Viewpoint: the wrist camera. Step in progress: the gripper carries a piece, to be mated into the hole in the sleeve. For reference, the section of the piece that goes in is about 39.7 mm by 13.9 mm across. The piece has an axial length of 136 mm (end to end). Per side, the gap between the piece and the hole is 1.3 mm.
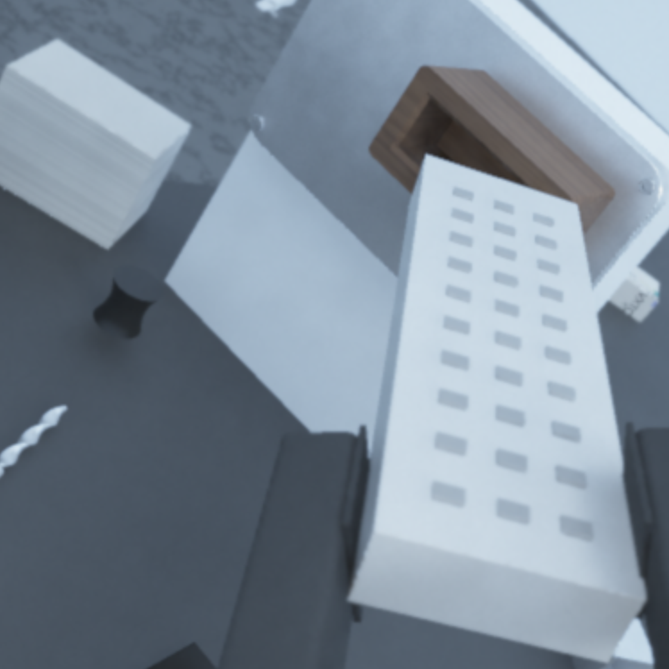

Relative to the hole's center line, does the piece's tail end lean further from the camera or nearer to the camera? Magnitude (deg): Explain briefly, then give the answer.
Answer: Tip at [493, 204]
50 mm back along its center line: [494, 301]
If it were straight, that would be at [389, 223]
The difference has a component of 74.0 px nearer to the camera
At about 4.18 px/mm, that's 74.0 / 4.18 = 17.7 mm
Its tail end leans asin(17.7 / 50) = 21° that way, so its tip points further from the camera
Answer: 21° nearer
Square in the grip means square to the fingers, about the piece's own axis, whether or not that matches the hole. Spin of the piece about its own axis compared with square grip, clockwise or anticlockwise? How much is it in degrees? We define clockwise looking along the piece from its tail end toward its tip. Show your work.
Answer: Across its tip, its midline runs from [417, 179] to [566, 228]
Square in the fingers, that would run from [414, 205] to [572, 203]
So it's rolled about 20° clockwise
Answer: 20° clockwise
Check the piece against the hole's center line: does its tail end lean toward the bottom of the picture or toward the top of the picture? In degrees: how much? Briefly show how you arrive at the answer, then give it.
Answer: Tip at [493, 204]
50 mm back along its center line: [494, 301]
If it were straight, that would be at [389, 223]
The difference has a component of 92.3 px toward the bottom of the picture
At about 4.8 px/mm, that's 92.3 / 4.8 = 19.2 mm
Its tail end leans asin(19.2 / 50) = 23° that way, so its tip points toward the top of the picture
Answer: 23° down
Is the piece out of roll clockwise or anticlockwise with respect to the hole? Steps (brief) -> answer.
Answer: Across its tip, its midline runs from [417, 179] to [566, 228]
Matched to the hole, that would run from [426, 161] to [556, 244]
So it's rolled about 15° anticlockwise
Answer: Anticlockwise
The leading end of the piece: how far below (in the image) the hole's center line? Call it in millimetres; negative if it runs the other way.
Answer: 8.3
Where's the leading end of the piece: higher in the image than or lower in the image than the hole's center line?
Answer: Lower
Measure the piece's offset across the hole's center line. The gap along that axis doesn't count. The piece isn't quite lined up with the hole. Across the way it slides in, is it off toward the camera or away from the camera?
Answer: toward
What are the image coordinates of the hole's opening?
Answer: [466, 175]
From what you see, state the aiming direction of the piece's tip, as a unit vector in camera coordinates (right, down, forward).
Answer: [-0.01, -0.55, 0.83]
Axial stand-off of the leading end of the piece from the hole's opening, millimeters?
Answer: 11.0 mm
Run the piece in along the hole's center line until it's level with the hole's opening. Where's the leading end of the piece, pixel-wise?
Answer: [511, 201]
